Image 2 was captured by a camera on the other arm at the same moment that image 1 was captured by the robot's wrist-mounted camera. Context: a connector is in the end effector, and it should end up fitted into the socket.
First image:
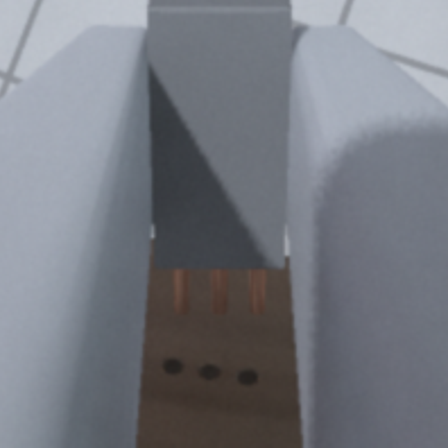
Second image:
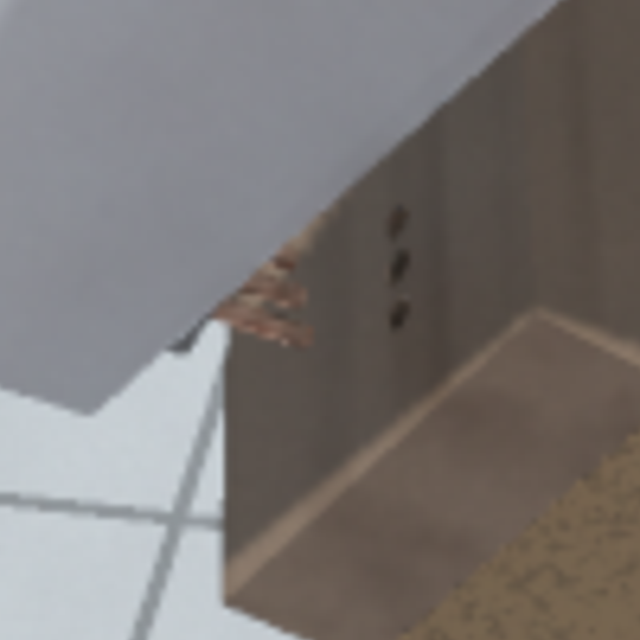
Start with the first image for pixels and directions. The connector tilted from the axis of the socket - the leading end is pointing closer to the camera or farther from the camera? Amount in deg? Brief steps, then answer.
Leading end at (219, 310)
30 mm back along its center line: (219, 23)
If it were straight, that would be at (224, 45)
The difference has a component of 23.7 px farther from the camera
At about 6.63 px/mm, that's 23.7 / 6.63 = 3.6 mm
Its back end leans asin(3.6 / 30) = 7° that way, so its leading end points closer to the camera
Answer: Closer, 7°
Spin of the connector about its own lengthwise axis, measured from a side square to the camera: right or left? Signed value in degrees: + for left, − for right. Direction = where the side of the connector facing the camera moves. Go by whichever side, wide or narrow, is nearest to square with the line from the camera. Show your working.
Across its leading end, its midline runs from (175, 310) to (263, 310)
Square to the camera, that would run from (175, 310) to (263, 310)
So it's rolled about 0°
Answer: 0
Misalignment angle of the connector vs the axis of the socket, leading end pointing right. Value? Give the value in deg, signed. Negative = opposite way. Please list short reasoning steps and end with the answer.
Leading end at (219, 310)
30 mm back along its center line: (219, 23)
If it were straight, that would be at (224, 45)
The difference has a component of 5.8 px left
At about 12.53 px/mm, that's 5.8 / 12.53 = 0.5 mm
Its back end leans asin(0.5 / 30) = 1° that way, so its leading end points right
Answer: 1
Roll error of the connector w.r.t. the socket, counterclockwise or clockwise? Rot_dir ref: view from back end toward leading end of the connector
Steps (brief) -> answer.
Across its leading end, its midline runs from (175, 310) to (263, 310)
Matched to the socket, that would run from (176, 305) to (263, 315)
So it's rolled about 10° counterclockwise
Answer: Counterclockwise
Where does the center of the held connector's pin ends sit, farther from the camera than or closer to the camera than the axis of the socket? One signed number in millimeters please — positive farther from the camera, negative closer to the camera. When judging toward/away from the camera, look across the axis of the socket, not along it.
5.0
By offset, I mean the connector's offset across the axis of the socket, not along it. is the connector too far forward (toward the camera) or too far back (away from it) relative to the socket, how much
too far back, 5.0 mm
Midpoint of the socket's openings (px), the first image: (210, 370)
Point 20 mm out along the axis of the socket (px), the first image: (212, 211)
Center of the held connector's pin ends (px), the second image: (300, 299)
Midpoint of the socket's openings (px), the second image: (397, 267)
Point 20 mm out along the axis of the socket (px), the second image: (94, 119)
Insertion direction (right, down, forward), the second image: [0.80, 0.41, 0.44]
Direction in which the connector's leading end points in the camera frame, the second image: [0.86, 0.31, 0.40]
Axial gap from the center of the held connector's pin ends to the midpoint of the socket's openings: 3.0 mm
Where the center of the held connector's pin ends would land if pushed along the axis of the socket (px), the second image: (344, 320)
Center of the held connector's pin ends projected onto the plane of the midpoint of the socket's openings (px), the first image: (219, 331)
